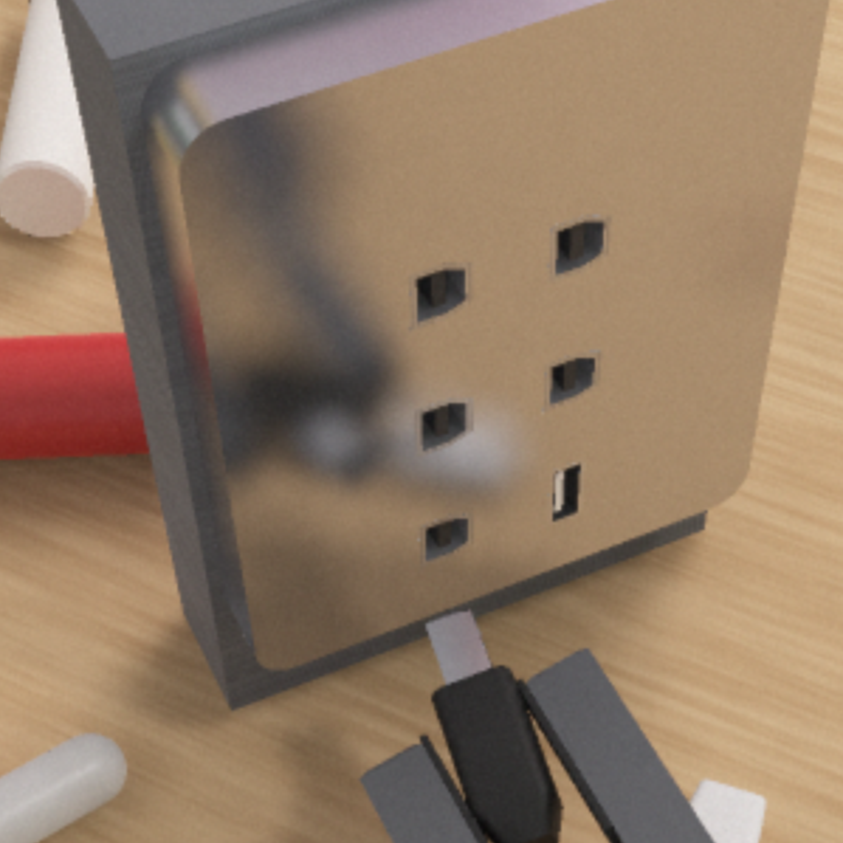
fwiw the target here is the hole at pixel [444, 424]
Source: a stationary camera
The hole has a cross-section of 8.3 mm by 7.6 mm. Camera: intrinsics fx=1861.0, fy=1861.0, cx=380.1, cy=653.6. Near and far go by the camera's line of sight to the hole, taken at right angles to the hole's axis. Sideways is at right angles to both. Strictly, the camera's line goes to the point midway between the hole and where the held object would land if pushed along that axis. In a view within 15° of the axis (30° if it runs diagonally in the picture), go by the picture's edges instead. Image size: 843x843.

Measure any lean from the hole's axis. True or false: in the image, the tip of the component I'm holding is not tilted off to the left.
True
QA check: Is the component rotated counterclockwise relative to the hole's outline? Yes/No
Yes
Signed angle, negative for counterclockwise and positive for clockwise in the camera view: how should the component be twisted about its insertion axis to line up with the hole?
16°
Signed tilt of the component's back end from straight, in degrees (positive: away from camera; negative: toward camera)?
+10°
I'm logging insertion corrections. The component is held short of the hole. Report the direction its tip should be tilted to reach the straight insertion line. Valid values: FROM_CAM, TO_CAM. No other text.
FROM_CAM
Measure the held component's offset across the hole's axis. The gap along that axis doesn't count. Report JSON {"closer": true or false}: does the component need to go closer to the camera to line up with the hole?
{"closer": true}
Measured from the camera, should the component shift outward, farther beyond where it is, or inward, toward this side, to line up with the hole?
Inward
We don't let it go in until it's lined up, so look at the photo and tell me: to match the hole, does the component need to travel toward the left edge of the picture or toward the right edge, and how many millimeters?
Toward the right edge, 15 mm
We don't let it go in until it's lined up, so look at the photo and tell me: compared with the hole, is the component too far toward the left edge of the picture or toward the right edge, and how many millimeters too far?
Toward the left edge, 15 mm
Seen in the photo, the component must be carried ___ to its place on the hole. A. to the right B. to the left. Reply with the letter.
A
